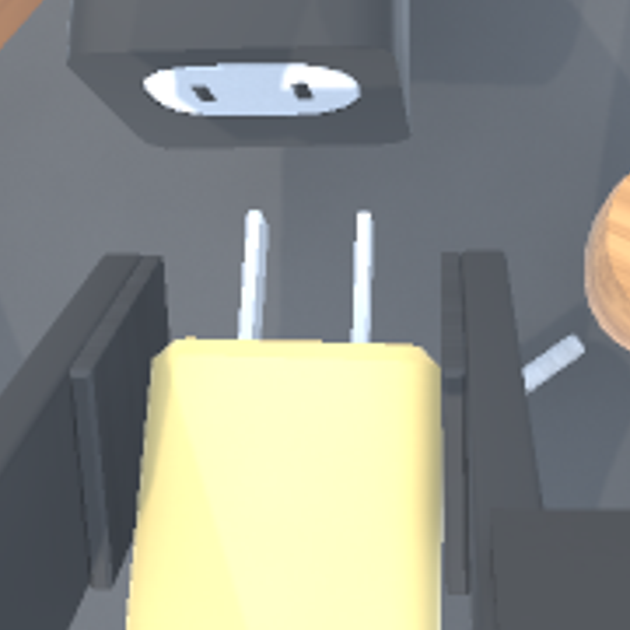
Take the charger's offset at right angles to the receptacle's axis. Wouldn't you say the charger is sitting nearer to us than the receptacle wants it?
Yes

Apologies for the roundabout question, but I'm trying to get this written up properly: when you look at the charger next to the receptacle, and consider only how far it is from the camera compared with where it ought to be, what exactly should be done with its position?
Move it farther from the camera

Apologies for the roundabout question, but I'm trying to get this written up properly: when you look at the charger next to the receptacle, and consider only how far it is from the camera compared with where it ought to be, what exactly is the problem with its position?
It's too close to the camera

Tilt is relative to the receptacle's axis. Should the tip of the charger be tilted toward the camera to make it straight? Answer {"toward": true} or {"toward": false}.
{"toward": true}

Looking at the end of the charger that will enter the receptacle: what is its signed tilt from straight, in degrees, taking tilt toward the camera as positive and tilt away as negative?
-5°

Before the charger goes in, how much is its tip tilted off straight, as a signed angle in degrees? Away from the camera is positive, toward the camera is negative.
+5°

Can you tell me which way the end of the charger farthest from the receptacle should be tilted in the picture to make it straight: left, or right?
Right

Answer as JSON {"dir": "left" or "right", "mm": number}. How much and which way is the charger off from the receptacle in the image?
{"dir": "right", "mm": 7.5}
